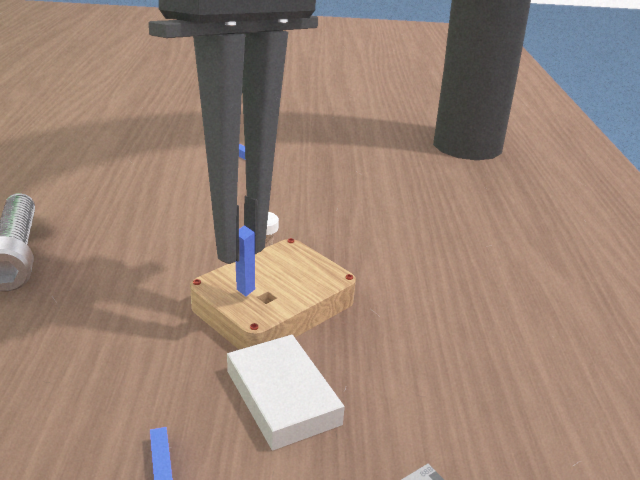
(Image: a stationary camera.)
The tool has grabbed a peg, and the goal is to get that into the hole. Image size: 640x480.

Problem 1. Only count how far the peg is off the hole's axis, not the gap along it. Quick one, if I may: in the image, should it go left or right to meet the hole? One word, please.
right
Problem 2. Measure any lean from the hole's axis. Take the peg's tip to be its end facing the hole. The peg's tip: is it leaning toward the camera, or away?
away
